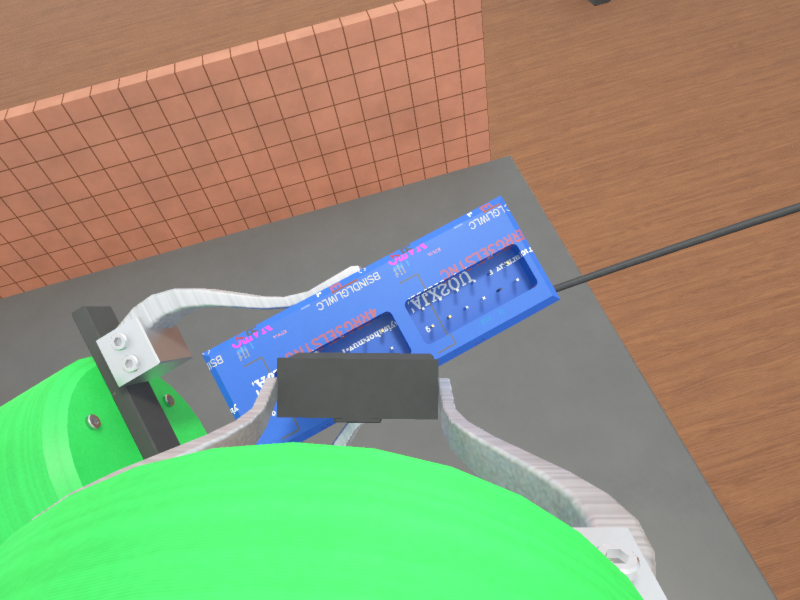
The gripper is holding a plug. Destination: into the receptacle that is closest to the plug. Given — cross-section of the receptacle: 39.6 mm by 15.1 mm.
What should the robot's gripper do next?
Swing the plug's back end 4.5° right and 8.1° up in the image, pivoting on its leading end. Turn it 28.9° counterclockwise, as seen from its back end. Move the plug 6 mm left and 5 mm up in the image. Then guide it straight in.
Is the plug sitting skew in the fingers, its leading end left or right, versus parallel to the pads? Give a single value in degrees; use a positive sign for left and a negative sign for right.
-3.0
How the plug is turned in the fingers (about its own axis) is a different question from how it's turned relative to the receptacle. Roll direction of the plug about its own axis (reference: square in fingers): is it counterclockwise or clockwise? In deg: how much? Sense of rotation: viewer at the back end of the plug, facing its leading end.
0.1° clockwise
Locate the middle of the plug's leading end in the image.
(364, 378)
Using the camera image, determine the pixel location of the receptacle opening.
(343, 362)
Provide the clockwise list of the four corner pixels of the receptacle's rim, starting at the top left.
(272, 372), (389, 309), (413, 353), (295, 417)
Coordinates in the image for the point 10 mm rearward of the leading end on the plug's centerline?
(360, 384)
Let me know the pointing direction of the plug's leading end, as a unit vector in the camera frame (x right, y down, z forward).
[0.04, -0.03, 1.00]
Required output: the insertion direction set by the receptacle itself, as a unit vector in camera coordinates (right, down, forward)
[-0.04, 0.11, 0.99]
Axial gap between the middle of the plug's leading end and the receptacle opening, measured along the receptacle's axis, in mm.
Unclear when looking along the axis: about 0 to 19 mm. A look from the side would settle it.
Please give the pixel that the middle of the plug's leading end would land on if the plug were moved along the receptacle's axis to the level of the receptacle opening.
(364, 378)
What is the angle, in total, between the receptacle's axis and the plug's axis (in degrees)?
9.2
